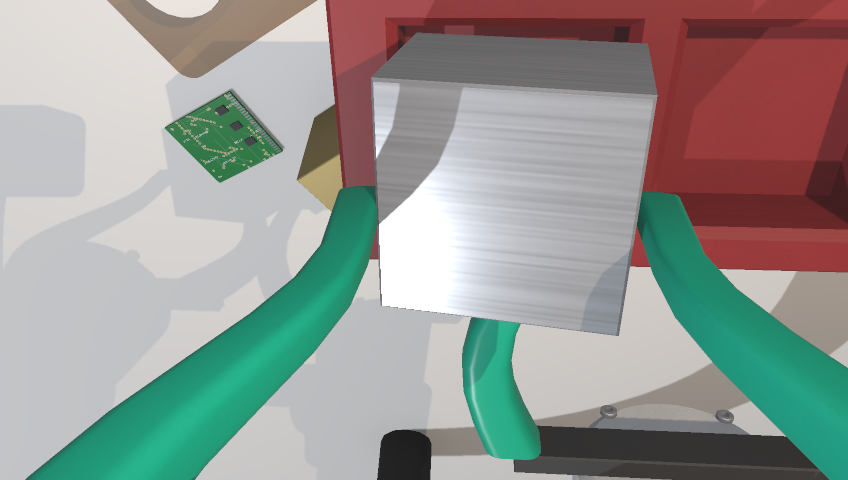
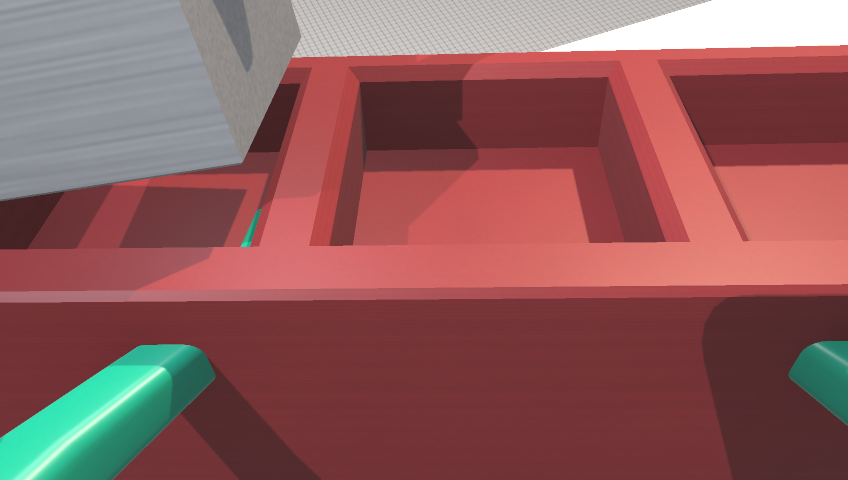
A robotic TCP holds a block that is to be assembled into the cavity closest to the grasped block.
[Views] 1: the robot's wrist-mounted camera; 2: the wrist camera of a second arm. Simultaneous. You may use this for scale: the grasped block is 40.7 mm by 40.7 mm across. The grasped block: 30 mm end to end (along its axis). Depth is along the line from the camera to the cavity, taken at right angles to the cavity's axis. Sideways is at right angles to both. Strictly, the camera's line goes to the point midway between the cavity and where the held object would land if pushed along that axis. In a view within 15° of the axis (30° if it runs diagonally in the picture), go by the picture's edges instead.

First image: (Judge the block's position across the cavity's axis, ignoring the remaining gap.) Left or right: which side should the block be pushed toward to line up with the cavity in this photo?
left
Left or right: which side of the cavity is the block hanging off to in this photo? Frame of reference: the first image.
right
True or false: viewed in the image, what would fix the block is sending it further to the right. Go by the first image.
False
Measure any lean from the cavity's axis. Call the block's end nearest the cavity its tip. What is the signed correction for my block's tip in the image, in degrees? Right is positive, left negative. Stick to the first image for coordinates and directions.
-8°
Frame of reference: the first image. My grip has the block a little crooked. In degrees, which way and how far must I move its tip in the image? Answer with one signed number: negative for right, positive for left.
8°
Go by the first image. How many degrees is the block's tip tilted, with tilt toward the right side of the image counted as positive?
8°
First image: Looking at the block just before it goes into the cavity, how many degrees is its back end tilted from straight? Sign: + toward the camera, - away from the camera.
+6°
